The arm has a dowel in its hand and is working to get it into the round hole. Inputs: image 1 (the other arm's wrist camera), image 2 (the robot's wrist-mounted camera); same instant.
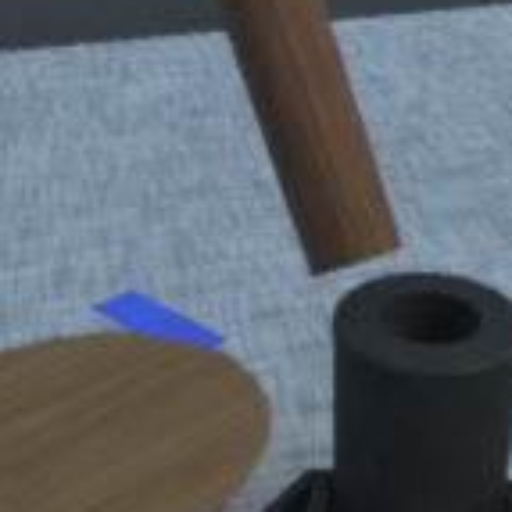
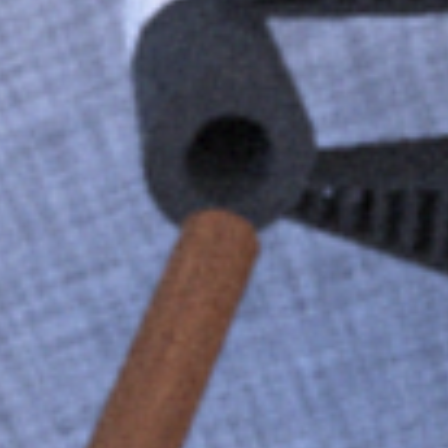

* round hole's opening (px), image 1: (430, 317)
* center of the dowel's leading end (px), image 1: (357, 262)
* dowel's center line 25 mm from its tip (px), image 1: (285, 46)
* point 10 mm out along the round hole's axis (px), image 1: (435, 241)
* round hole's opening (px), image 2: (229, 160)
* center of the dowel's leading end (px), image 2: (220, 241)
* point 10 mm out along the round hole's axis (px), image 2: (237, 188)
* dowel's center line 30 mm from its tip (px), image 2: (149, 412)
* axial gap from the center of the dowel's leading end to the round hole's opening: 5.7 mm
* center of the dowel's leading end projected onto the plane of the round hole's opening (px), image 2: (216, 223)
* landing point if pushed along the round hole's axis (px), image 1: (356, 305)
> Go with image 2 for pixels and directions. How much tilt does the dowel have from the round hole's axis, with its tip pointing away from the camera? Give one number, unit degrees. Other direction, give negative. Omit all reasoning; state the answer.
-17
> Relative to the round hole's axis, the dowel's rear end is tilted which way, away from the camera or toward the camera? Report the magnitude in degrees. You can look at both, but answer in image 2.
away, 17°
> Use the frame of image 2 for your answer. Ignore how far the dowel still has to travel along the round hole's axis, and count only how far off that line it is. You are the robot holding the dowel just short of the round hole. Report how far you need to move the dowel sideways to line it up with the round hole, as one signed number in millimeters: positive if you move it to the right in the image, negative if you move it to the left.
+3.7 mm
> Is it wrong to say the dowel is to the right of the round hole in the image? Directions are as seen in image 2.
Yes
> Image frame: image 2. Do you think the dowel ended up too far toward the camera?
No
